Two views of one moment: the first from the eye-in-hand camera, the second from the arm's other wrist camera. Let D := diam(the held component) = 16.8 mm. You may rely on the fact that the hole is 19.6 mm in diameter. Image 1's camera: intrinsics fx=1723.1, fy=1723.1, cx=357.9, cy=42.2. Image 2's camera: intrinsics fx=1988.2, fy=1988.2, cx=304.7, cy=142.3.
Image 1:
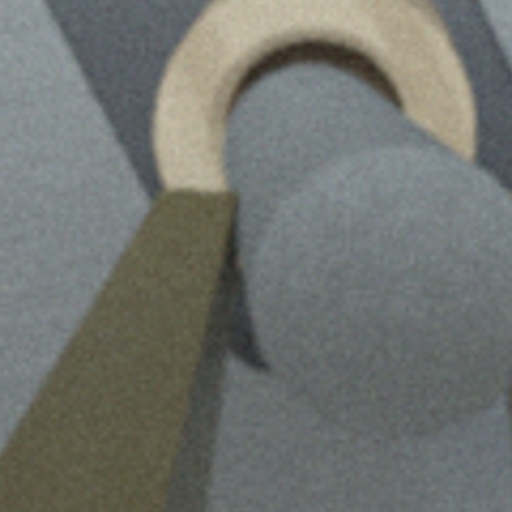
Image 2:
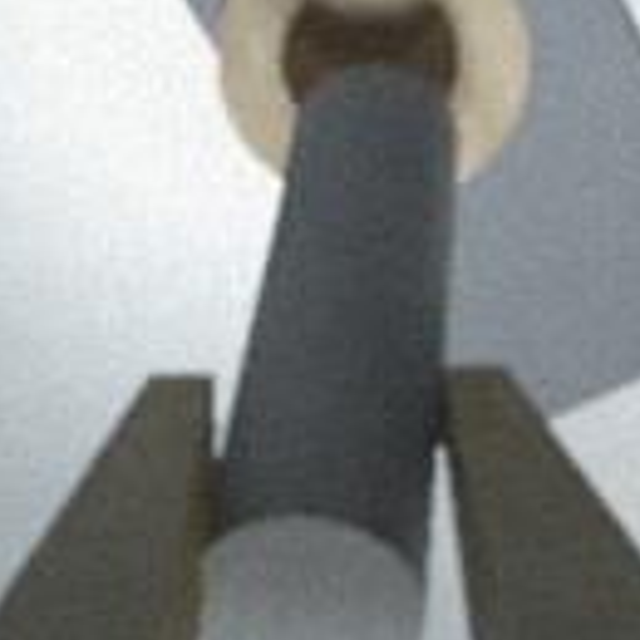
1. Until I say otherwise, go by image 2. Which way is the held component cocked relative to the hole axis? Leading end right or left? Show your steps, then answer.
Leading end at (376, 140)
50 mm back along its center line: (329, 455)
If it were straight, that would be at (394, 408)
The difference has a component of 68.9 px left
At about 13.04 px/mm, that's 68.9 / 13.04 = 5.3 mm
Its tail end leans asin(5.3 / 50) = 6° that way, so its leading end points right
=> Right

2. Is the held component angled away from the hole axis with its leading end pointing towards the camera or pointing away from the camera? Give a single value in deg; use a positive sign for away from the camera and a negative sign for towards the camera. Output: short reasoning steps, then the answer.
Leading end at (376, 140)
50 mm back along its center line: (329, 455)
If it were straight, that would be at (394, 408)
The difference has a component of 45.4 px away from the camera
At about 11.11 px/mm, that's 45.4 / 11.11 = 4.1 mm
Its tail end leans asin(4.1 / 50) = 5° that way, so its leading end points towards the camera
=> -5

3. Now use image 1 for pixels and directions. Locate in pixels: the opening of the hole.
(315, 132)

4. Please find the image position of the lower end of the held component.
(310, 153)

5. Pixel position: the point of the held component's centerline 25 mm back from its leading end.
(333, 189)

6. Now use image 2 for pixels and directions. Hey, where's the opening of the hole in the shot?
(370, 66)

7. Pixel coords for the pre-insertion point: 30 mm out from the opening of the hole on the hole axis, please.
(379, 188)

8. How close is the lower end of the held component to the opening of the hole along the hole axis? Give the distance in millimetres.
16.4 mm

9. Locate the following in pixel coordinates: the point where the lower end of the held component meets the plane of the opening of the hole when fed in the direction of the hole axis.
(371, 77)

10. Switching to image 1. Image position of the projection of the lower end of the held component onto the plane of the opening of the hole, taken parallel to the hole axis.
(314, 121)
